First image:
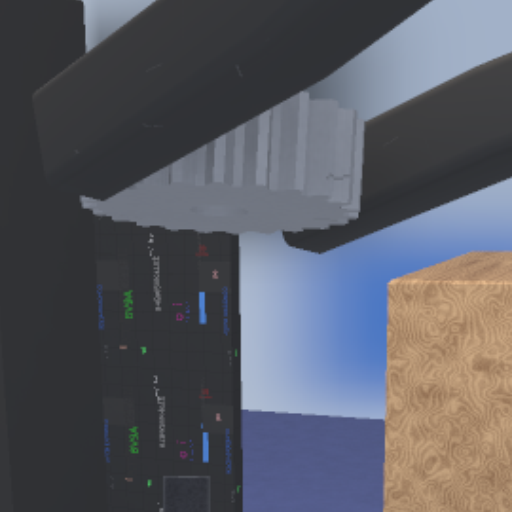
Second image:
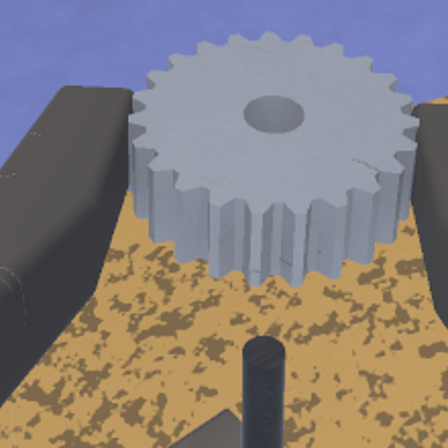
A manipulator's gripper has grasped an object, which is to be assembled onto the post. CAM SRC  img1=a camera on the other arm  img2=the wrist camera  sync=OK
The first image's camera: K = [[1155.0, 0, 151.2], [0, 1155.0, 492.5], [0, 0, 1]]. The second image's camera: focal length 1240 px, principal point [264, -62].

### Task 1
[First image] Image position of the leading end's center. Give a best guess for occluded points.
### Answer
[219, 210]
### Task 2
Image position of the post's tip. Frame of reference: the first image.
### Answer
[186, 476]
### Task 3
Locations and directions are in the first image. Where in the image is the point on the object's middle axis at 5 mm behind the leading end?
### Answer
[221, 165]
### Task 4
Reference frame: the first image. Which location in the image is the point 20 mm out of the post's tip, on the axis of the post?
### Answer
[186, 302]
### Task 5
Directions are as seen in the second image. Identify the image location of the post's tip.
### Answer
[263, 351]
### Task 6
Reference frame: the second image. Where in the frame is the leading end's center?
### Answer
[270, 183]
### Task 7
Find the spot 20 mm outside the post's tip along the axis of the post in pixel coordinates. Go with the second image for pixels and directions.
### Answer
[265, 227]
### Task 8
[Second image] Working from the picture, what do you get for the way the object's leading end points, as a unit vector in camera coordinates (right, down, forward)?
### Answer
[-0.03, 0.87, 0.50]
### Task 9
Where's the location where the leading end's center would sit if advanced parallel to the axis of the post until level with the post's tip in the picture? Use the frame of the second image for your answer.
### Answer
[267, 378]
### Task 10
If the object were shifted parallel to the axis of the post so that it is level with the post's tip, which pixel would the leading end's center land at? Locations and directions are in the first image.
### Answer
[218, 477]
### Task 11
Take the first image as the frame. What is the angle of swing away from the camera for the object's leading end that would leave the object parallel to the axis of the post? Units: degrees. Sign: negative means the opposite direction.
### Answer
0
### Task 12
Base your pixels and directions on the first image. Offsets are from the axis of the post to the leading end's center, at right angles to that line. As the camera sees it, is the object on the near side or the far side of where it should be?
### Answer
the near side
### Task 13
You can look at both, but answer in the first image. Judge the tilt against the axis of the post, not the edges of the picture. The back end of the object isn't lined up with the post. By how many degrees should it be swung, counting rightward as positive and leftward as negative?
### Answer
-3°
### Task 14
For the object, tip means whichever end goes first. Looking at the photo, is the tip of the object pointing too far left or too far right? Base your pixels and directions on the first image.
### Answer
It's pointing too far left.
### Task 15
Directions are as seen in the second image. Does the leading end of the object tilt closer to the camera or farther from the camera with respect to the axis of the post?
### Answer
farther
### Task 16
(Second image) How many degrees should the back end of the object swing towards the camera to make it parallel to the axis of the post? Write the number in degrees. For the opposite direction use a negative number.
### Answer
-2
